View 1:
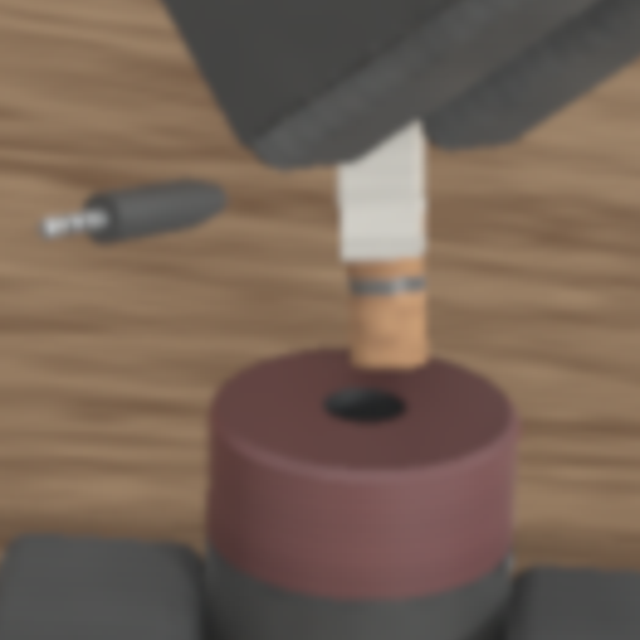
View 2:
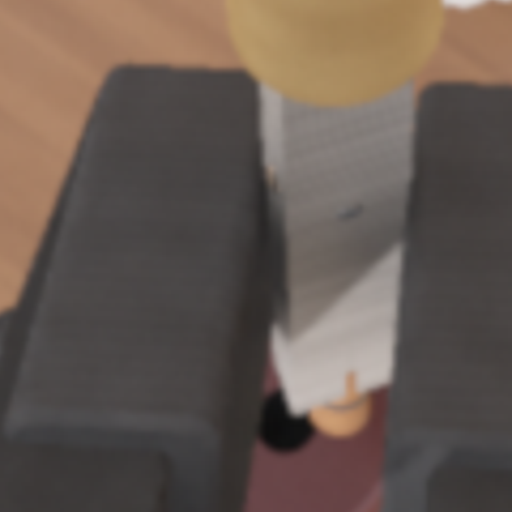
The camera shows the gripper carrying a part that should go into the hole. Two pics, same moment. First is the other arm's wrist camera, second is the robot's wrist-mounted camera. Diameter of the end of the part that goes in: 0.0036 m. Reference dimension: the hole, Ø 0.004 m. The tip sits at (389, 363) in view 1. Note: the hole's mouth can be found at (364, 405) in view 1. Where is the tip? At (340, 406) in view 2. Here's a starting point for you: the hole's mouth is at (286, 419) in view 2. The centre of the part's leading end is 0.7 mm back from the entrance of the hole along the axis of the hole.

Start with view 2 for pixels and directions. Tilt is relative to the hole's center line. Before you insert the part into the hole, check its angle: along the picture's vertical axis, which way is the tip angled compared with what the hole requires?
Down
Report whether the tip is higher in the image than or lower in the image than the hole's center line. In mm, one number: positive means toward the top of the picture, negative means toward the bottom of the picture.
0.4
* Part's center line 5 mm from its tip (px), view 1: (385, 257)
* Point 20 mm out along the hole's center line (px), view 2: (180, 339)
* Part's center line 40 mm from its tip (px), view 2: (336, 53)
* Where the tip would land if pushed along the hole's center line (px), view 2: (344, 409)
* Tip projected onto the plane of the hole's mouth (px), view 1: (388, 376)
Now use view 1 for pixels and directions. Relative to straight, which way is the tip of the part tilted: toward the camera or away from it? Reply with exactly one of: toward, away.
toward
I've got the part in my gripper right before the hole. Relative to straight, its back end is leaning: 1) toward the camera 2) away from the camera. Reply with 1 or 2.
2
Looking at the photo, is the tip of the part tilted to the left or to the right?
To the right.
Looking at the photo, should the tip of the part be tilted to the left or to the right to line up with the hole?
To the left.
